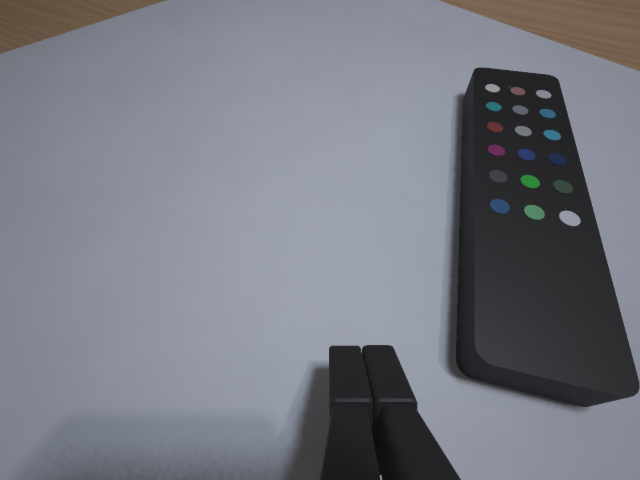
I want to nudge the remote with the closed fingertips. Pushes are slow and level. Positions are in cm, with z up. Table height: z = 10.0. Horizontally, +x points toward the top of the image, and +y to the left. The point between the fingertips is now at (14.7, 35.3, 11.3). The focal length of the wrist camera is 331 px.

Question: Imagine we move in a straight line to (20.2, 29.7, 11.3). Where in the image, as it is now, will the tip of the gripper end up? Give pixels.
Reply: (498, 220)

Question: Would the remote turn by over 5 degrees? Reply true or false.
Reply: true

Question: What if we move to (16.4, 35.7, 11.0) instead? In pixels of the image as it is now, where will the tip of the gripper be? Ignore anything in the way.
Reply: (342, 319)

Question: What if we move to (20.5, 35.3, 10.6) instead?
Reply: (349, 224)

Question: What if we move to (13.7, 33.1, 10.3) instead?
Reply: (436, 417)
